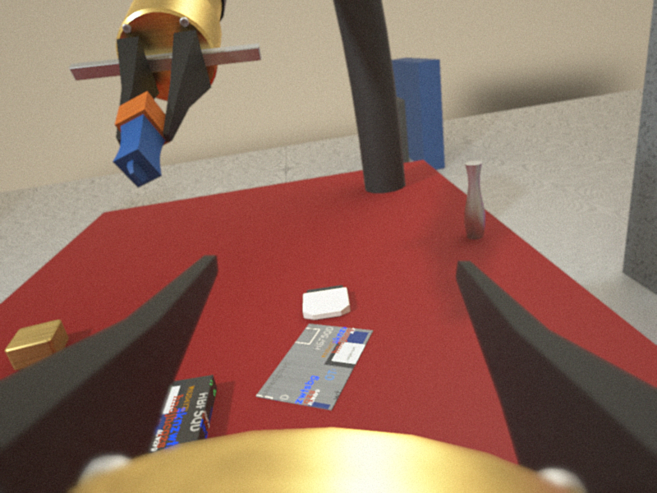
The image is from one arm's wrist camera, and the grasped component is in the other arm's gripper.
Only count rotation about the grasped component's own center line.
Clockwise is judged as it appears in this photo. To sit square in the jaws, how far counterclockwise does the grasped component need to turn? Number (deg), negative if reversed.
-19
